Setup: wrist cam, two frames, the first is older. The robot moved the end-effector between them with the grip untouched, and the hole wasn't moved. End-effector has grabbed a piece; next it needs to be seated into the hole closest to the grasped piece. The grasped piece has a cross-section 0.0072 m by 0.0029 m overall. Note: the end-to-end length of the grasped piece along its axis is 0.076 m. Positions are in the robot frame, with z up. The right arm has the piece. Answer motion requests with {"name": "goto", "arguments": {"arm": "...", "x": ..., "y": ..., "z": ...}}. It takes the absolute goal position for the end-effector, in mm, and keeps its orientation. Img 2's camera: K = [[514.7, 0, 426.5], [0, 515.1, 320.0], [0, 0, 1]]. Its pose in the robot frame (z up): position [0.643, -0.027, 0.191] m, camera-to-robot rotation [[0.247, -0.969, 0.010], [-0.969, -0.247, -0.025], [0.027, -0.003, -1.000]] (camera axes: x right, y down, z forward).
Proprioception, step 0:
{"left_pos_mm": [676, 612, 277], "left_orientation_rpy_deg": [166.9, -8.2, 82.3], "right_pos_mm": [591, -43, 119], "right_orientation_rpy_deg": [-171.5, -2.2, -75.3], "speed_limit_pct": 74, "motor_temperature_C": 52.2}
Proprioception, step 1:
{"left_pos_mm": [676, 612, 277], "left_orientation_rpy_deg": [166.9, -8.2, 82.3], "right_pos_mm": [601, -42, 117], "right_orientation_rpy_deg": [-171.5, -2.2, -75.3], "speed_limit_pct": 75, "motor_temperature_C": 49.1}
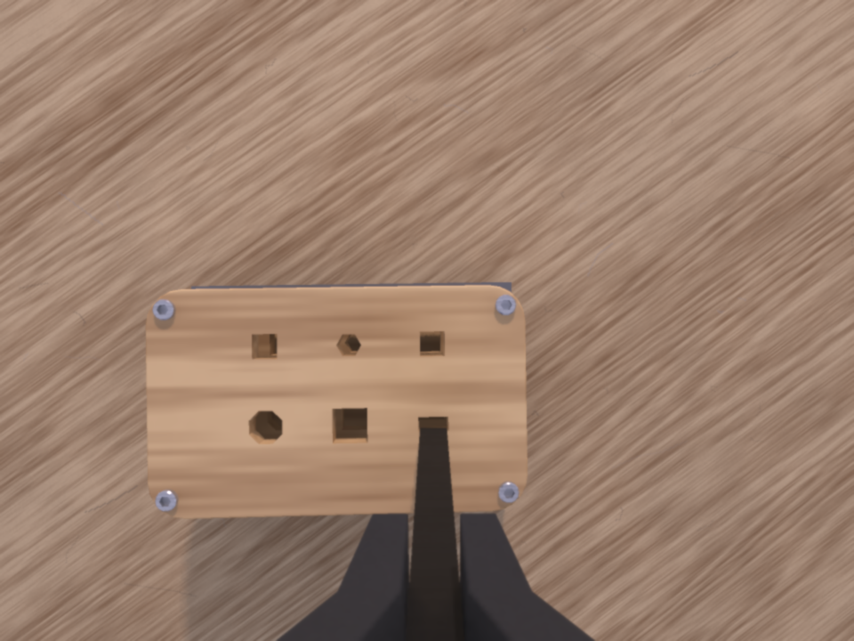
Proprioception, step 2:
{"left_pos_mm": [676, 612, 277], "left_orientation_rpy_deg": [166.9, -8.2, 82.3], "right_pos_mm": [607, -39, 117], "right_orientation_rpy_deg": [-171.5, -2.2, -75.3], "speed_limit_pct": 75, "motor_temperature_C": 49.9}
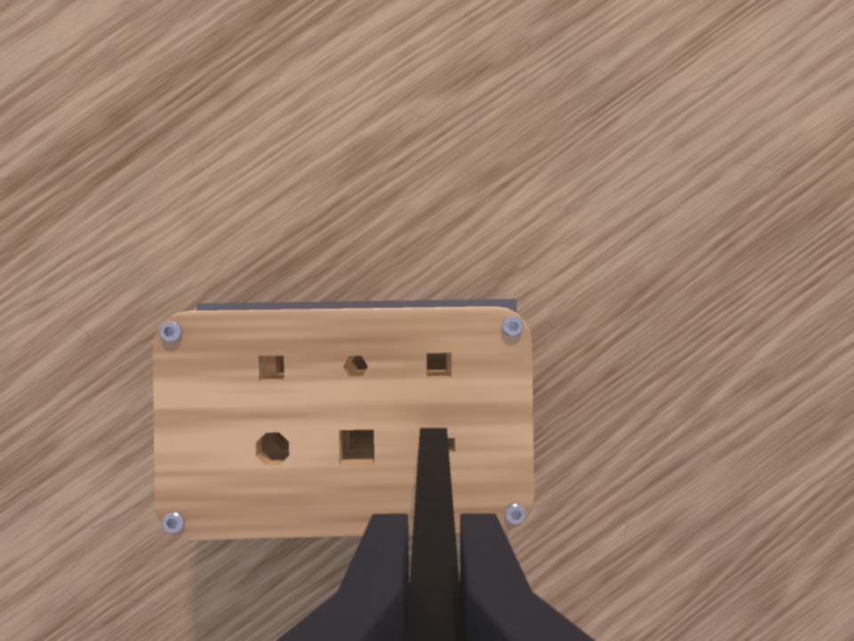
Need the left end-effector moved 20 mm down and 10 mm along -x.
{"name": "goto", "arguments": {"arm": "left", "x": 666, "y": 612, "z": 257}}
